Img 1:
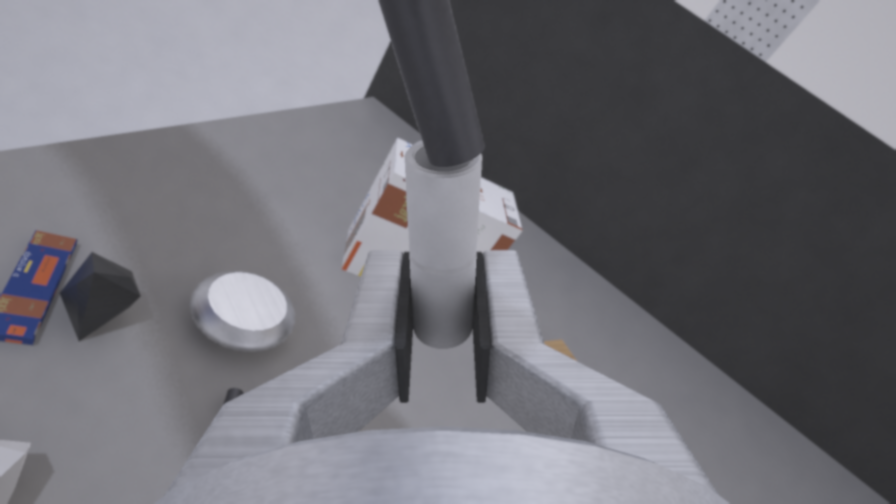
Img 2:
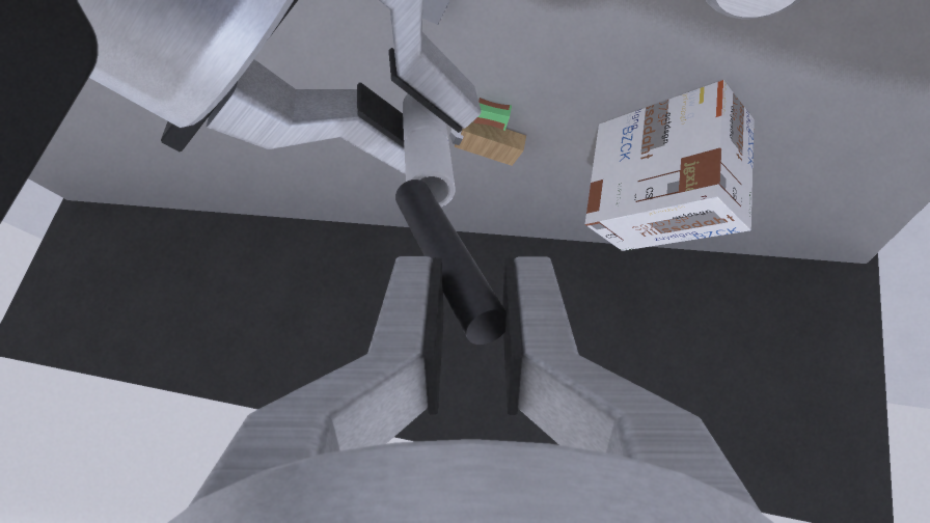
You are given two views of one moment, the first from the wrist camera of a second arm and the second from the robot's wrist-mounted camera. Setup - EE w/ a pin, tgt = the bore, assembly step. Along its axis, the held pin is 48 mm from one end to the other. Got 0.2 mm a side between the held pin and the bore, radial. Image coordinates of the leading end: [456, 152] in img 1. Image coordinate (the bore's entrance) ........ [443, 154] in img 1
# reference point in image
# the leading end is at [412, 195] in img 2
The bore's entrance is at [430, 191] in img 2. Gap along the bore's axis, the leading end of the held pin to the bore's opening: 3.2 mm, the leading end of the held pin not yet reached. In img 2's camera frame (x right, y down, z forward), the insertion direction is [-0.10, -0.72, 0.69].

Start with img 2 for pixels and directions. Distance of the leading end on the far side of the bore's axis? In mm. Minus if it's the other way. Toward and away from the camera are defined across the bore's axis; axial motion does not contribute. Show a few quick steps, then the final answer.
Img 2: leading end at [412, 195], bore at [430, 191]
Img 1: leading end at [456, 152], bore at [443, 154]
Let g be the gap along the axis, d the offset away from img 2's camera, and s the offset to the right in img 2
s ≈ -4.7 mm
In img 2 it looks 0.4 mm out along the axis: 0.63 g + 0.77 d + 0.02 s = 0.4
In img 1 it looks 2.0 mm across the axis (right is positive): 0.7 d - 0.72 s = 2.0
Solving: g = 3.2 mm, d = -2.0 mm
Answer: -2.0
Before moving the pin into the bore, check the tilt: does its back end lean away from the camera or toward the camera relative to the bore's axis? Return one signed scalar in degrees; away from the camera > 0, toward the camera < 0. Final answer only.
-6
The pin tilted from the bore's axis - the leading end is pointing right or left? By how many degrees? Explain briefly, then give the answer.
Leading end at [412, 195]
30 mm back along its center line: [454, 268]
If it were straight, that would be at [417, 285]
The difference has a component of 37.8 px right
At about 4.77 px/mm, that's 37.8 / 4.77 = 7.9 mm
Its back end leans asin(7.9 / 30) = 15° that way, so its leading end points left
Answer: left, 15°
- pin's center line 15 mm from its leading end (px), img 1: [428, 52]
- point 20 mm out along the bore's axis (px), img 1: [443, 26]
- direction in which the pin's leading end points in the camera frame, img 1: [0.26, 0.79, 0.55]
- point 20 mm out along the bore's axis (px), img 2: [436, 247]
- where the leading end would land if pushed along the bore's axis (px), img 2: [412, 187]
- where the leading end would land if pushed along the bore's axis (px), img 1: [456, 170]
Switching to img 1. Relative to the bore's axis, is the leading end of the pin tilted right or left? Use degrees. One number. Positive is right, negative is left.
15
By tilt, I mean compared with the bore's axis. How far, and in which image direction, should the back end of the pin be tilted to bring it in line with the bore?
15° to the right
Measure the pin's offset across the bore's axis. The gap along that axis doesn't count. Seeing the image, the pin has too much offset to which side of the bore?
The right
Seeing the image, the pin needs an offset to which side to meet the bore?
The left
